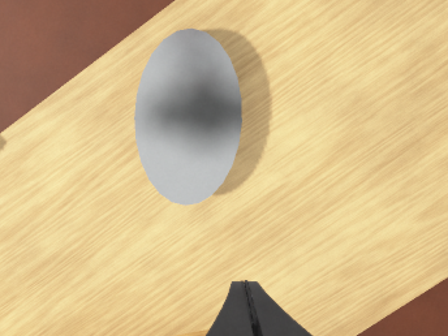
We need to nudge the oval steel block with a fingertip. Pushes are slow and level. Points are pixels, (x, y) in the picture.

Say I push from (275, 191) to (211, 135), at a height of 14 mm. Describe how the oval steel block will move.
It slides along with almost no turn.
